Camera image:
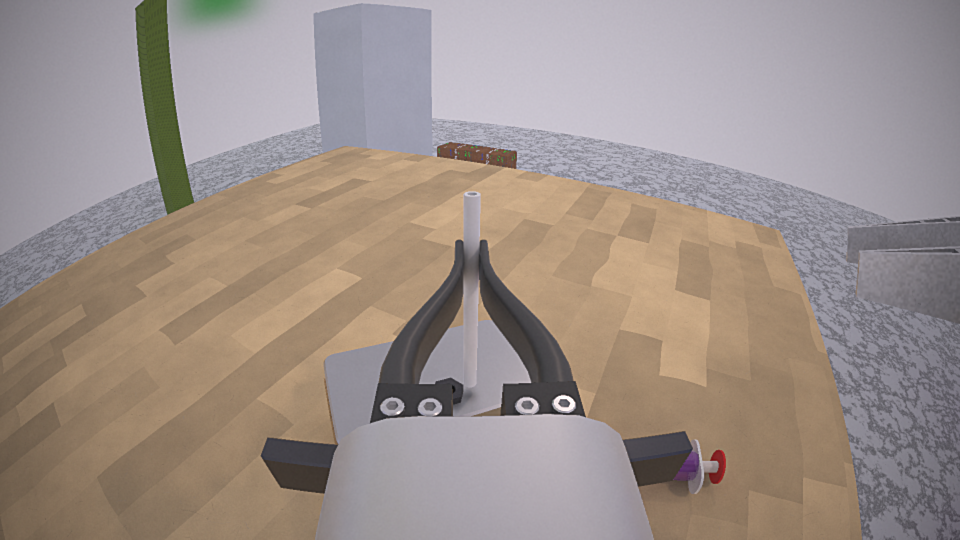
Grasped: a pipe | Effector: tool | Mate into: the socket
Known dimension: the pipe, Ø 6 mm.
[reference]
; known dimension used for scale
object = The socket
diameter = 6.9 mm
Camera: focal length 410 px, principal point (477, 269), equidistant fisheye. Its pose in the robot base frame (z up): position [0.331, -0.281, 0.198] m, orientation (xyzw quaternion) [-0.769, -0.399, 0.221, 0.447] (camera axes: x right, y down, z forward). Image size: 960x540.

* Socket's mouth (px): (447, 388)
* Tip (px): (470, 382)
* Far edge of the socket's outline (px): (447, 383)
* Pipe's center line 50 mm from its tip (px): (470, 293)
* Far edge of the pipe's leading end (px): (469, 378)
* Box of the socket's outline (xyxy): [440, 383, 455, 394]
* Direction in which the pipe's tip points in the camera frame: [-0.02, 0.88, 0.48]

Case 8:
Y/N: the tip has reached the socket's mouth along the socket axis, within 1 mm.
Yes
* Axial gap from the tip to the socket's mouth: 0.02 cm
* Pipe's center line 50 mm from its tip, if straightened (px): (470, 295)
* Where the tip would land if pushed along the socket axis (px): (470, 383)

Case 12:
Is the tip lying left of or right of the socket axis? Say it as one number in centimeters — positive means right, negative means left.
+1.04

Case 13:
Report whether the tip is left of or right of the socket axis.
Right

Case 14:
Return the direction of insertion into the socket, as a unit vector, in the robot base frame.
[0.00, 0.00, -1.00]

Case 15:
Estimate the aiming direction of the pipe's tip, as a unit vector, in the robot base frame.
[0.02, -0.01, -1.00]

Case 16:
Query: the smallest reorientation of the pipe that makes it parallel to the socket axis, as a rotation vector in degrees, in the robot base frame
[1, 1, 0]

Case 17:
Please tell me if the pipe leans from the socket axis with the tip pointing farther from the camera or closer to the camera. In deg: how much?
Closer, 1.3°

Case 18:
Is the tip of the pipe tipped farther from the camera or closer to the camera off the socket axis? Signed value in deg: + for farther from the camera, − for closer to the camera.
-1.3

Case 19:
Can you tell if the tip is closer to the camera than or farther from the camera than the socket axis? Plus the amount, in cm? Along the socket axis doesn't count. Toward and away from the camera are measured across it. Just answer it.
Farther, 0.35 cm

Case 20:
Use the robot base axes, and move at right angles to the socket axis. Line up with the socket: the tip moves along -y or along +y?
-y

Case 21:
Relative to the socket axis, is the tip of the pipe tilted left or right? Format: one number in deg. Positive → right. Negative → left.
-0.1
